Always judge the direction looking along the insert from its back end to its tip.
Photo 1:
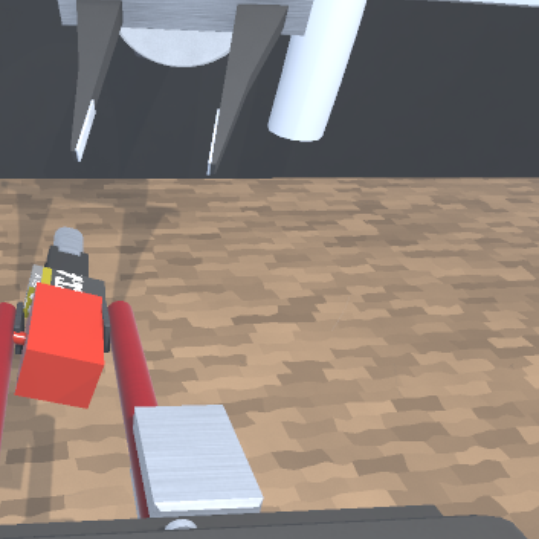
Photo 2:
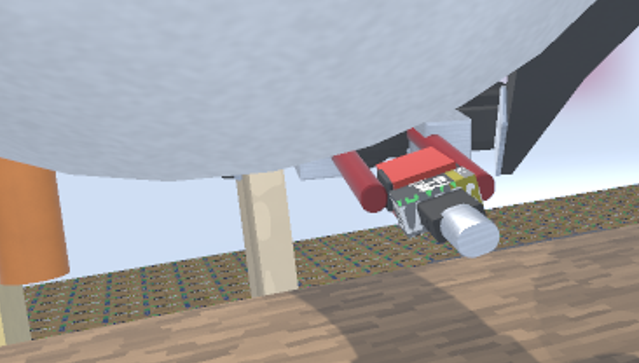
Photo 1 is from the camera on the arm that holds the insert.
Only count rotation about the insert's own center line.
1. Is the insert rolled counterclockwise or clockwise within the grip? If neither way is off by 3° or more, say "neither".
clockwise
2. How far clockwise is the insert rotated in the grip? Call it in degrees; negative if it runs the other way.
14
